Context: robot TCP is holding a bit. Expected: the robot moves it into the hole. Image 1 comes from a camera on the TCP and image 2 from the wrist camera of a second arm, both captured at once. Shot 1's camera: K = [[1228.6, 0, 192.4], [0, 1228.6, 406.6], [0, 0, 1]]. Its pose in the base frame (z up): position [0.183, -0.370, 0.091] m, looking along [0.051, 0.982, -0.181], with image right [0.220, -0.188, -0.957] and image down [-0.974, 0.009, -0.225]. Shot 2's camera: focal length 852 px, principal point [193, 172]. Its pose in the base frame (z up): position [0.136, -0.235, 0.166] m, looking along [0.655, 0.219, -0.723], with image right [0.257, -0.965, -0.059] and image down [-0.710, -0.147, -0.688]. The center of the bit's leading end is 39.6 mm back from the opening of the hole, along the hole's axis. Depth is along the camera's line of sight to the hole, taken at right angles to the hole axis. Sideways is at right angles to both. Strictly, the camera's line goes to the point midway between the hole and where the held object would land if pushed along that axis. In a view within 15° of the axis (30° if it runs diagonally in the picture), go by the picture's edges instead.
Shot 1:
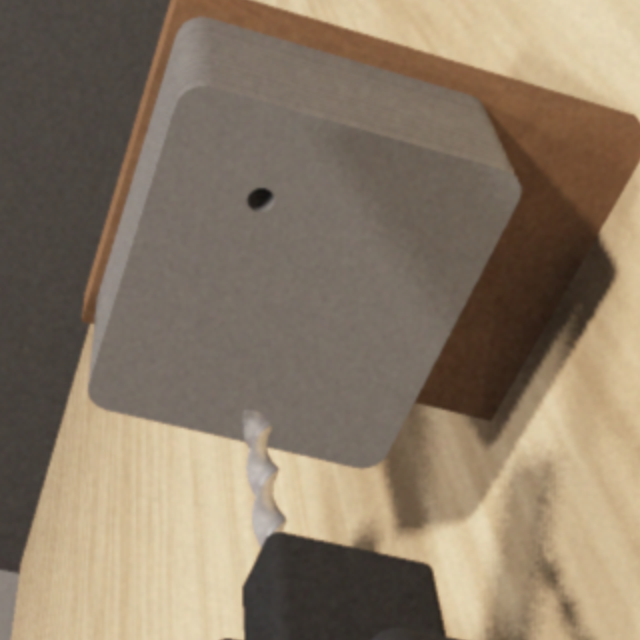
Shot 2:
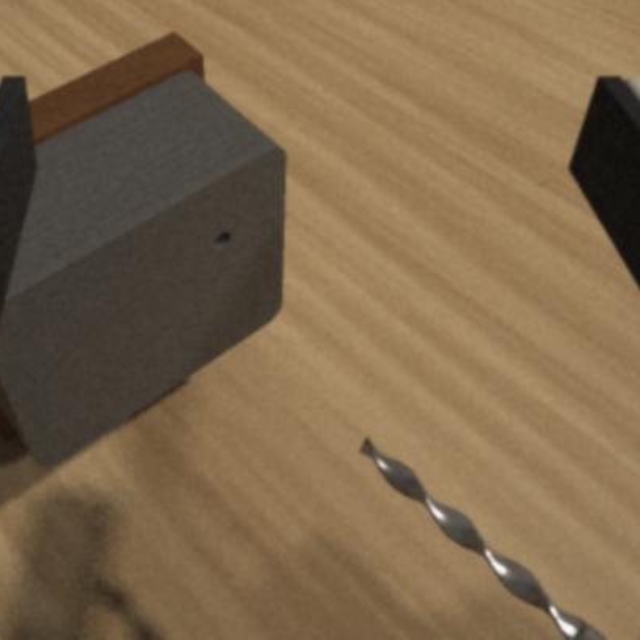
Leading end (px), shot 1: [256, 417]
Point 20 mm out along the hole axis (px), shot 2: [302, 323]
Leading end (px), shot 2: [363, 444]
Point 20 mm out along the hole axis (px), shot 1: [269, 279]
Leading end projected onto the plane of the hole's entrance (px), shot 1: [242, 238]
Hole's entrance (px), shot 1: [260, 200]
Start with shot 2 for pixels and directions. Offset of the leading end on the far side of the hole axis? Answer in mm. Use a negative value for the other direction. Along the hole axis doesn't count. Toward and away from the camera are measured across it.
-2.9
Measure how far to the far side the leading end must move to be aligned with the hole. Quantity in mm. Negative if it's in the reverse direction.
2.9
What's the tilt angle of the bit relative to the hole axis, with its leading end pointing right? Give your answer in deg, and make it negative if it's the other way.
-6
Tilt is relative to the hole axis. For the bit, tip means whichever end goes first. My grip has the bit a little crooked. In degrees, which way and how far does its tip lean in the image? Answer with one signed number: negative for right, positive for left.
6°
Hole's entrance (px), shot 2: [221, 241]
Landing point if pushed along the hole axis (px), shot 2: [190, 258]
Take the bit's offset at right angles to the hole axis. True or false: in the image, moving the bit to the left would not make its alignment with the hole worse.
False
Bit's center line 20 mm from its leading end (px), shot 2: [494, 559]
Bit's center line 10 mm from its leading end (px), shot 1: [262, 468]
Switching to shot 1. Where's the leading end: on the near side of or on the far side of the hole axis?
Far side
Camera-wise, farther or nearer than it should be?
Farther
